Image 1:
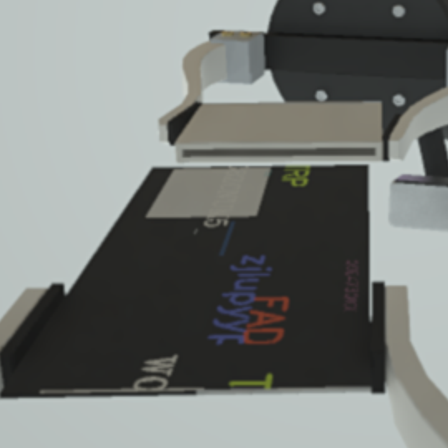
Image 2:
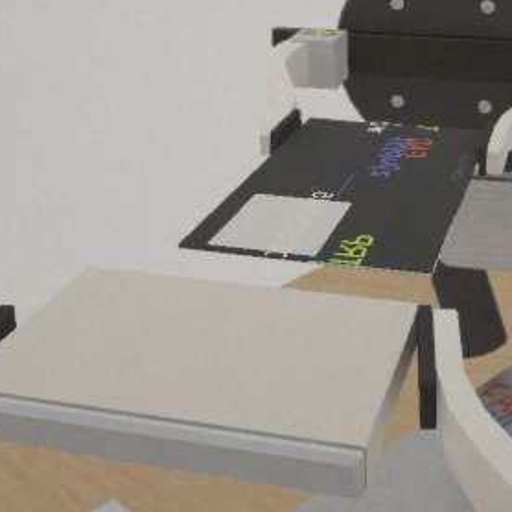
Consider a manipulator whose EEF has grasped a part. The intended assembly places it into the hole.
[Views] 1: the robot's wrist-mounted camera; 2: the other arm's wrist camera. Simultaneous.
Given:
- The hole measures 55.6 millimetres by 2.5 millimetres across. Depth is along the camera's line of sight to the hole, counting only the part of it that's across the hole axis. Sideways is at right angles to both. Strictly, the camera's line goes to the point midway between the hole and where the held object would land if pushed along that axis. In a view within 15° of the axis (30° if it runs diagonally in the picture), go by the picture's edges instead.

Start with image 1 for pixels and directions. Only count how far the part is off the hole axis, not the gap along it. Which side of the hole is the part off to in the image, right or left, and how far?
Left, 3.2 mm
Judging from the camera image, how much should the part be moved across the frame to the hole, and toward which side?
3.2 mm toward the right
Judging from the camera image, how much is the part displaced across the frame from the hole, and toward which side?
3.2 mm toward the left
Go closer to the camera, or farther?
Farther.
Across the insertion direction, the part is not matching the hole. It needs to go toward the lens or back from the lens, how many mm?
Back from the lens, 6.7 mm.
